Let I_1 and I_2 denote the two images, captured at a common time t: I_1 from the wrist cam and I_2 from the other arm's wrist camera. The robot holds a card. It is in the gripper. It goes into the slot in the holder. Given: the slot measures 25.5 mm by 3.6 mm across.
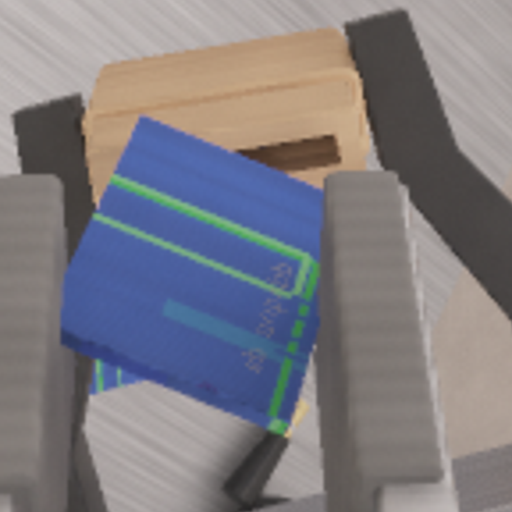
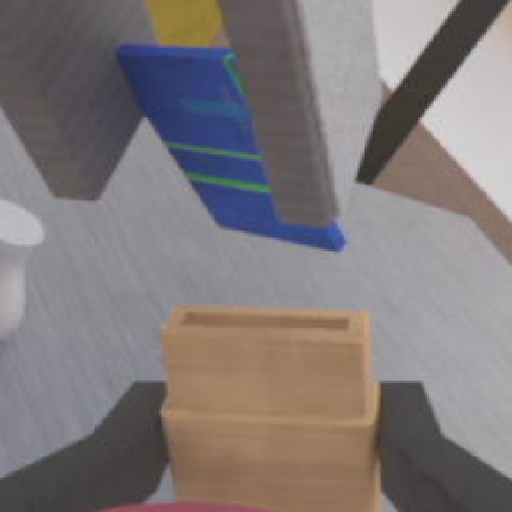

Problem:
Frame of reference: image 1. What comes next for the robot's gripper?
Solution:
Swing the card's back end 14.4° right and 22.5° toward the camera, pivoting on its leading end. Turn it 30.5° counterclockwise, as seen from its back end. Shift the card 1.9 mm left and 3.8 mm away from the camera. Then guide it straight in.
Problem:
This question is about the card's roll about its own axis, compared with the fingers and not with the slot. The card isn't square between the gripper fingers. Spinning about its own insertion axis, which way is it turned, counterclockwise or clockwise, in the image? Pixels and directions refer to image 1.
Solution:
clockwise
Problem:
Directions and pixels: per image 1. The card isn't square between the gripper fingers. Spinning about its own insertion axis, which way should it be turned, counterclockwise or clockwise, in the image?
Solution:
counterclockwise
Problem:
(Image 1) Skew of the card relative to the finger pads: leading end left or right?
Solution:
Right
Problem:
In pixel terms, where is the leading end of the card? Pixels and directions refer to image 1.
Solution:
x=245, y=164
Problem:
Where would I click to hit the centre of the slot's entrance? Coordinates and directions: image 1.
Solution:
x=227, y=167
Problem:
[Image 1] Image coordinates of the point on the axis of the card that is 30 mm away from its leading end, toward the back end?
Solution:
x=170, y=364
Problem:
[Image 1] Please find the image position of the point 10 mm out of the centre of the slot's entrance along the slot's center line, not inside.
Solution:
x=227, y=192
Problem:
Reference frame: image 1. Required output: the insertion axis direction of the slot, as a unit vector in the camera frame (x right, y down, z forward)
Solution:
[-0.04, -0.26, 0.96]
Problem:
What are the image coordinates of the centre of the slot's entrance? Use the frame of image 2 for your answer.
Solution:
x=265, y=321
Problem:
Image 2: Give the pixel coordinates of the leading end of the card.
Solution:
x=279, y=235
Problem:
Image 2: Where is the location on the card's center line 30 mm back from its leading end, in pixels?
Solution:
x=178, y=64
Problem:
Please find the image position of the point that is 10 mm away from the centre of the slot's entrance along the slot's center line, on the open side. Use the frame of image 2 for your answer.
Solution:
x=260, y=262
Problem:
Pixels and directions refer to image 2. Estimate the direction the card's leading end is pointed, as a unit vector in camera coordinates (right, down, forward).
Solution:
[0.34, 0.62, 0.71]
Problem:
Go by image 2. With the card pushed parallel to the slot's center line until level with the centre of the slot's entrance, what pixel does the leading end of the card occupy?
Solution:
x=284, y=310
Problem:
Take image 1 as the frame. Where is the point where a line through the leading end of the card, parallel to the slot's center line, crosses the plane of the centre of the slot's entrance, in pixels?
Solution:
x=243, y=133
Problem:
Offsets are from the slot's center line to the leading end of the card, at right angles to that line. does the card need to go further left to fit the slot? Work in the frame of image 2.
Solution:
yes
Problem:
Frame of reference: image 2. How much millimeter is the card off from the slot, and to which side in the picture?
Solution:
3.2 mm to the right
